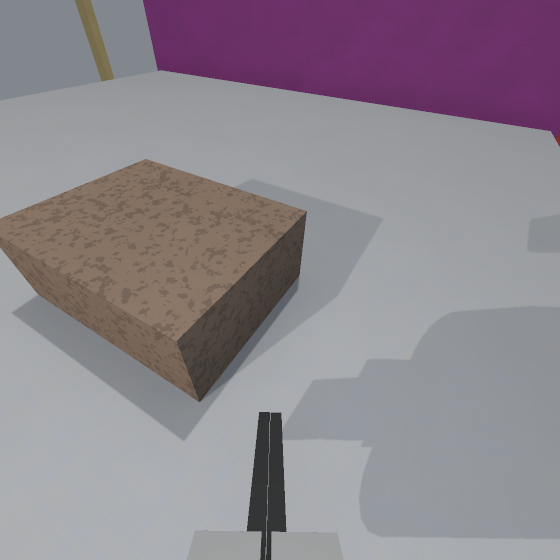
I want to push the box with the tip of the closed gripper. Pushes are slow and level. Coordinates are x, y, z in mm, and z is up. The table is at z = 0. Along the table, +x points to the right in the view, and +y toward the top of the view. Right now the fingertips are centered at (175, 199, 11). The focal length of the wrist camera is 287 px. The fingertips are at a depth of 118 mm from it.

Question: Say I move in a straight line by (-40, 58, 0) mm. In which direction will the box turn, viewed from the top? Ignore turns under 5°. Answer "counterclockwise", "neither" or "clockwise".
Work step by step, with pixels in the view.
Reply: The push goes from (269, 431) to (199, 318).
In the view, it goes mostly up.
The center of mass is at (166, 254). Projected to the push's height, it's at (172, 271).
The push's line passes through the center of mass.
Pushing up, through the center of mass, slides it with almost no turn.
Answer: neither
